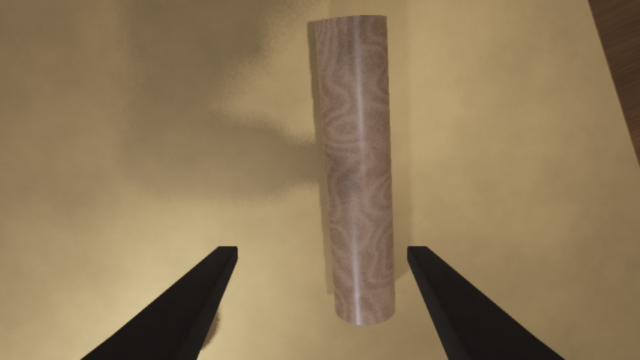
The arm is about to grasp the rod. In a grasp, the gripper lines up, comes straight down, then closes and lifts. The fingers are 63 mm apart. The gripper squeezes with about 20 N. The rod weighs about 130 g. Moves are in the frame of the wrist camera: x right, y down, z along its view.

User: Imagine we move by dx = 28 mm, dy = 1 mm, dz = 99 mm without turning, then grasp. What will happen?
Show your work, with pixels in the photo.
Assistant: Open fingertips: [314, 225] and [418, 225]
Their height above the table: 24 mm
Way in: clear.
The fingers overlap it by 16 mm from their tips.
Width at the pads: 38 mm
Once gripped, the pads press on it about 15° from head-on.
Weight: about 130 g
Center of mass: [358, 176], 30 mm horizontally from the middle of where it's gripped
The pads can hold that.
Answer: It's held firmly, and lifts cleanly.

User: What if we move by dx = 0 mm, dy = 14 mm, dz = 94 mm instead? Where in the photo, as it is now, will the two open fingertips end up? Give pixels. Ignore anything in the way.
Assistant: [268, 249] and [374, 249]

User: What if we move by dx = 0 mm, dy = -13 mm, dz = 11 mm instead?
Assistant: [243, 215] and [401, 215]

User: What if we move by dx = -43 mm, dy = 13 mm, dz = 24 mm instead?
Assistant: [148, 272] and [294, 272]

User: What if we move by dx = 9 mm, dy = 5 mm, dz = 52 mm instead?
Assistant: [275, 244] and [402, 244]

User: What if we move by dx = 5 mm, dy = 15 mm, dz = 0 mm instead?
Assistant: [250, 293] and [419, 293]

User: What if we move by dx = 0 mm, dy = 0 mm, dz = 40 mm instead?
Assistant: [254, 237] and [389, 237]

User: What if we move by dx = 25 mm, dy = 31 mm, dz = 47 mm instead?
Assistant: [307, 300] and [437, 300]

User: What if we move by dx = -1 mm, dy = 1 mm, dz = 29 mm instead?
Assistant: [247, 243] and [390, 243]
